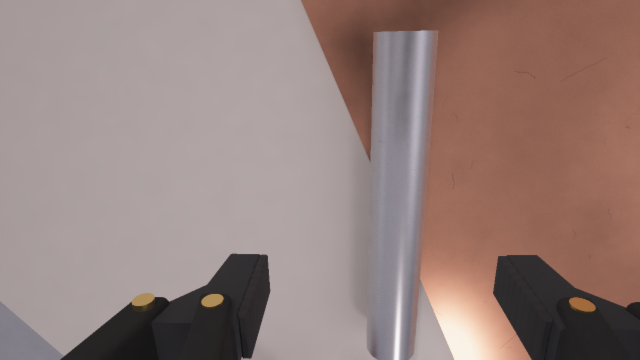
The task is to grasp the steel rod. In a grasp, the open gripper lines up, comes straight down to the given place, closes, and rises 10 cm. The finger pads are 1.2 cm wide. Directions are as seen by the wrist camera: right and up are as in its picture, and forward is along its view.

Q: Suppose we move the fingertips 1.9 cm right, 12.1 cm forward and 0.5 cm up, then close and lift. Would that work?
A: Yes
